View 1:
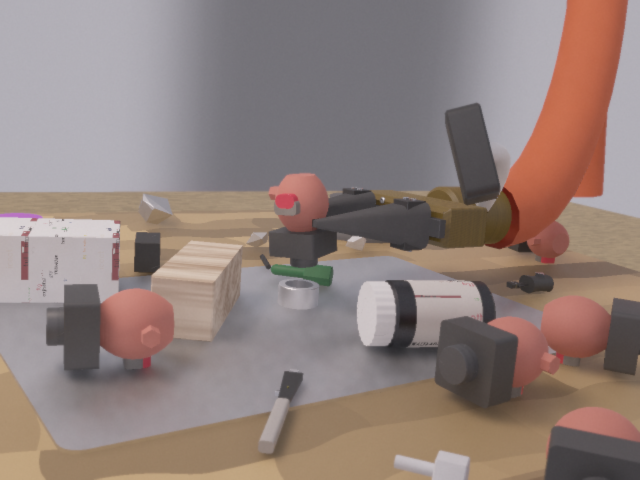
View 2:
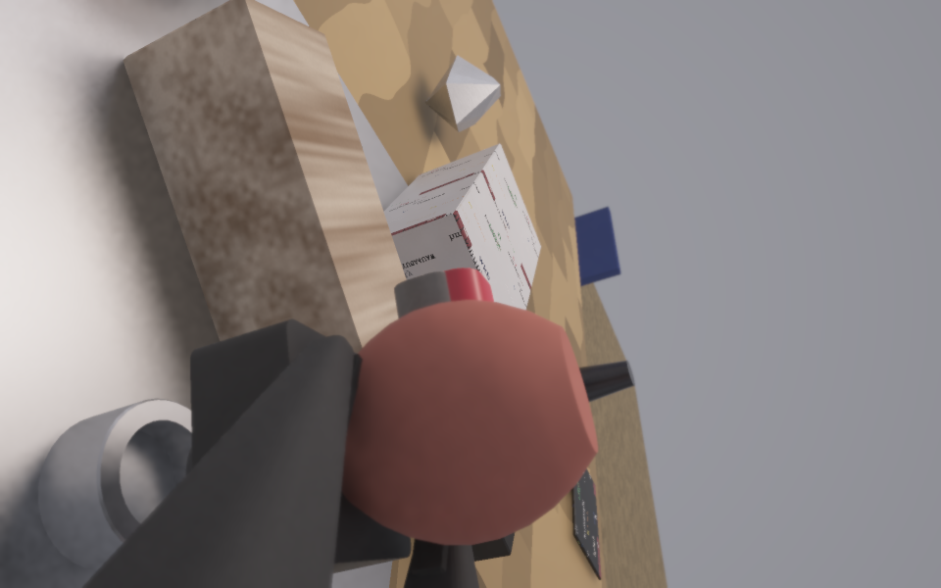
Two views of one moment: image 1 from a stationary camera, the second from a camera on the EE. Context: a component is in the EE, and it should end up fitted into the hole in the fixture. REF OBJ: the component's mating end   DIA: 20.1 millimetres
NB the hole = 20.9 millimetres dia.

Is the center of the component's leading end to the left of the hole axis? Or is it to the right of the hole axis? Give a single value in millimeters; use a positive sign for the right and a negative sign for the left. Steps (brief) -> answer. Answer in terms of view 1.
Tip at (304, 264), hole at (299, 284)
Gap along the axis ≈ 13.8 mm
Pushed straight in, it lands at (302, 283)
Its miss has a component of 3.5 px to the right
Scale that way ≈ 1.38 px/mm
Offset = 3.5 / 1.38 = 2.5 mm
Answer: 2.5

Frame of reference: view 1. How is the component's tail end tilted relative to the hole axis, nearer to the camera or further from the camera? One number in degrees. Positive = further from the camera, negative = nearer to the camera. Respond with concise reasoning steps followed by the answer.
If it were straight, the component would be seen about 76° from end-on
It's seen about 77° from end-on
Its tail end leans 77 - 76 = 1° further from the camera, so its tip points nearer to the camera
Answer: 1

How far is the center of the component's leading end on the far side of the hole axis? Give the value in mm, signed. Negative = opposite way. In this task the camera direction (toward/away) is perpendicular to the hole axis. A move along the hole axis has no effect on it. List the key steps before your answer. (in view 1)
View 1: tip at (304, 264), hole at (299, 284)
View 2: tip at (222, 480), hole at (167, 475)
Let g be the gap along the axis, d the offset away from view 1's camera, and s the offset to the right in view 1
s ≈ 2.6 mm
In view 1 it looks 14.1 mm out along the axis: 0.96 g + 0.27 d = 14.1
In view 2 it looks 3.4 mm across the axis (down is positive): 0.96 d + 0.26 s = 3.4
Solving: g = 13.9 mm, d = 2.8 mm
Answer: 2.8
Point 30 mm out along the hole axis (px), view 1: (302, 243)
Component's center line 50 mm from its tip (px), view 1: (301, 196)
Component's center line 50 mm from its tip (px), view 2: (487, 411)
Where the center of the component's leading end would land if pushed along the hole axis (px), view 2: (163, 495)

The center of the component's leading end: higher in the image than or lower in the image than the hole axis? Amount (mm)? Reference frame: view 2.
Lower, 3.4 mm

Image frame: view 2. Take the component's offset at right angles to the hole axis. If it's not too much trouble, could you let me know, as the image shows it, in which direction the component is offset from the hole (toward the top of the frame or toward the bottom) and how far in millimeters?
Toward the bottom of the frame, 3.4 mm
